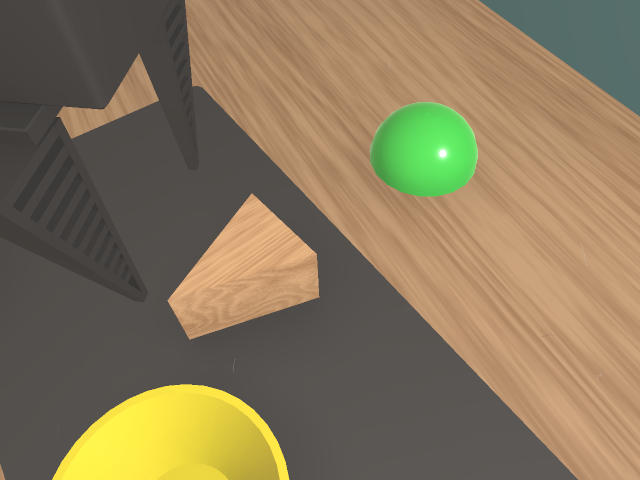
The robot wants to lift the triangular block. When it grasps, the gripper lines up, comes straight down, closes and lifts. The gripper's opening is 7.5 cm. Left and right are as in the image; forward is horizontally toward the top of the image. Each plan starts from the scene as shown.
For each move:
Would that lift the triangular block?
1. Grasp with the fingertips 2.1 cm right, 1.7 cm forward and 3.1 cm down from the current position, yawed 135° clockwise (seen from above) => No
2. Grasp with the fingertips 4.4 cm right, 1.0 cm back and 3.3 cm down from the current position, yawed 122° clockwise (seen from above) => Yes
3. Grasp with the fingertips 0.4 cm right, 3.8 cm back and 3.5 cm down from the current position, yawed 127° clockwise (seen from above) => Yes
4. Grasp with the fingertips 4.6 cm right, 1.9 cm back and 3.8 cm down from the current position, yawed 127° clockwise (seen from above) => Yes
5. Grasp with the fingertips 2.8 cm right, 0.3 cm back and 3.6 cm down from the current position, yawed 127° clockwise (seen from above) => Yes
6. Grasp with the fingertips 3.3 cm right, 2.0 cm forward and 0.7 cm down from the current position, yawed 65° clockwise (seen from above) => No
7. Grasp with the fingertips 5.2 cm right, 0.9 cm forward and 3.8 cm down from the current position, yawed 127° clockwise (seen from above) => Yes
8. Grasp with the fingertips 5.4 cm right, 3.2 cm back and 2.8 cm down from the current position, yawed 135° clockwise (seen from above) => No
